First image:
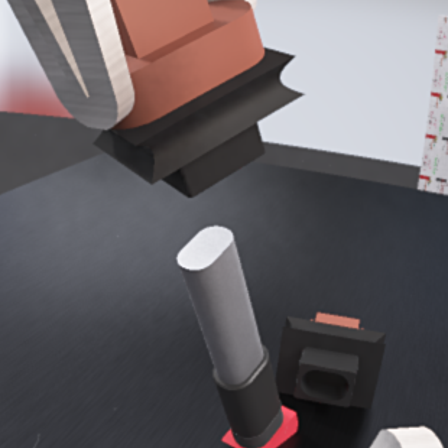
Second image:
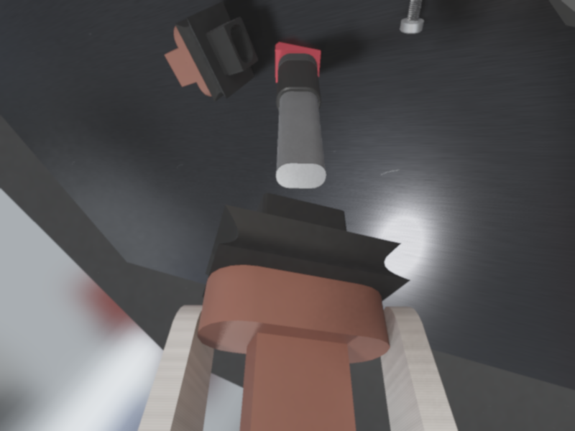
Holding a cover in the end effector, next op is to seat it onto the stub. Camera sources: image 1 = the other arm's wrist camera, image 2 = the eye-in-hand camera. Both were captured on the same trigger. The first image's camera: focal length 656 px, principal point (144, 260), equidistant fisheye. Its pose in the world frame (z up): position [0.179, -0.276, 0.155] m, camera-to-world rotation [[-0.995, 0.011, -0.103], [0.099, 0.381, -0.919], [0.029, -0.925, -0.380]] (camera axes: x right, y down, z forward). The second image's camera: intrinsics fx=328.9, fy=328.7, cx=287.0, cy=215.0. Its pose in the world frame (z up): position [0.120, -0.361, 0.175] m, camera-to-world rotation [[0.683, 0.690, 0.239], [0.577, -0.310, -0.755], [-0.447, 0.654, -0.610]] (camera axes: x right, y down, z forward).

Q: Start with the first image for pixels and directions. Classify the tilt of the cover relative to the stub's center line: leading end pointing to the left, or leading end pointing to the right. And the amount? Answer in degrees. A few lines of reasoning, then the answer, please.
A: Leading end at (211, 164)
30 mm back along its center line: (174, 57)
If it were straight, that would be at (180, 57)
The difference has a component of 5.4 px to the left
At about 4.44 px/mm, that's 5.4 / 4.44 = 1.2 mm
Its rear end leans asin(1.2 / 30) = 2° that way, so its leading end points to the right
Answer: right, 2°
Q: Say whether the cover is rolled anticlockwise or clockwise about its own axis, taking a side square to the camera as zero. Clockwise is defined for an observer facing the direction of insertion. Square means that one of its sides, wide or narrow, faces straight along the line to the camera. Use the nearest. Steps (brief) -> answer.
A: Across its leading end, its midline runs from (172, 188) to (247, 142)
Square to the camera, that would run from (166, 179) to (255, 150)
So it's rolled about 24° anticlockwise
Answer: anticlockwise
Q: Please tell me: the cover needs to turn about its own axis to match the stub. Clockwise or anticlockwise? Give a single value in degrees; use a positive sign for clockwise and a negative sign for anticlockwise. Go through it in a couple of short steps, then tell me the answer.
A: Across its leading end, its midline runs from (172, 188) to (247, 142)
Matched to the stub, that would run from (181, 191) to (238, 139)
So it's rolled about 18° clockwise
Answer: -18
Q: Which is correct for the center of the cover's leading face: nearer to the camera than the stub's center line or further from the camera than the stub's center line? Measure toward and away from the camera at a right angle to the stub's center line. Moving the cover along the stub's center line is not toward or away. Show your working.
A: The first image: leading end at (211, 164), stub at (205, 247)
The second image: leading end at (295, 219), stub at (301, 176)
Let g be the gap along the axis, d the offset away from the first image's camera, and s the offset to the right in the first image
s ≈ 7.6 mm
In the first image it looks 19.1 mm out along the axis: 0.77 g + 0.64 d - 0.02 s = 19.1
In the second image it looks -1.9 mm across the axis (right is positive): -0.72 d - 0.7 s = -1.9
Solving: g = 29.0 mm, d = -4.7 mm
Answer: nearer
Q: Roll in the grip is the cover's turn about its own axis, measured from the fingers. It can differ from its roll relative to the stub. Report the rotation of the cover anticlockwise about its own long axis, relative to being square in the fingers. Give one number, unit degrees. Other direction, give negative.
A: -20
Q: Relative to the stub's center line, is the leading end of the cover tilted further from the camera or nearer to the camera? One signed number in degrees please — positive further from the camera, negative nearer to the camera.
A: -3
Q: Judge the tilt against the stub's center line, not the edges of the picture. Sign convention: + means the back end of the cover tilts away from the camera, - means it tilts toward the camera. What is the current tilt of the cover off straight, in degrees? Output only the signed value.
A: +3
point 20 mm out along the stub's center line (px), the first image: (187, 191)
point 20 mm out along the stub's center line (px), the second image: (302, 216)
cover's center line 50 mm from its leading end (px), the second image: (296, 423)
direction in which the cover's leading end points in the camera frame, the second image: [0.01, -0.78, 0.63]
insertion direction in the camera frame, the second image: [0.01, -0.74, 0.68]
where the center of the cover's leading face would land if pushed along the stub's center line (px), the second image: (294, 157)
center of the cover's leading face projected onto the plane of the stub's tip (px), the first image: (234, 250)
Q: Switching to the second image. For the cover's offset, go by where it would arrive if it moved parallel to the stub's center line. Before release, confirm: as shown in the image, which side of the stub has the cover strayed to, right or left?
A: Left
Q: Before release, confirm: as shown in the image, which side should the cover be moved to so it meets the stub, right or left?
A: Right
